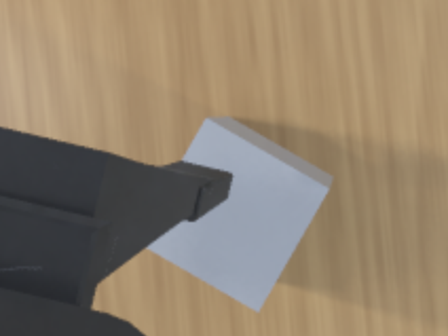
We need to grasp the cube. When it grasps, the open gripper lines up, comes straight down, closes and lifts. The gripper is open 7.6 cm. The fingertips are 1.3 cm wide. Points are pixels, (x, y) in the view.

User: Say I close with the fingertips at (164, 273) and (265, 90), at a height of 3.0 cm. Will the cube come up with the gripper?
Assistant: Yes
